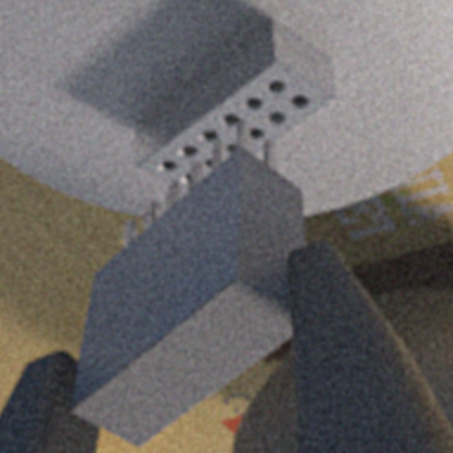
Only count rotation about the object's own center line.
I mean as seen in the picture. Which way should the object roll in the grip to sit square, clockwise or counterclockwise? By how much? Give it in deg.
clockwise, 17 degrees
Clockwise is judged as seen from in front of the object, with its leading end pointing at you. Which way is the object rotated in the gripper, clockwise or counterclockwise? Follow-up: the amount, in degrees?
clockwise, 17 degrees
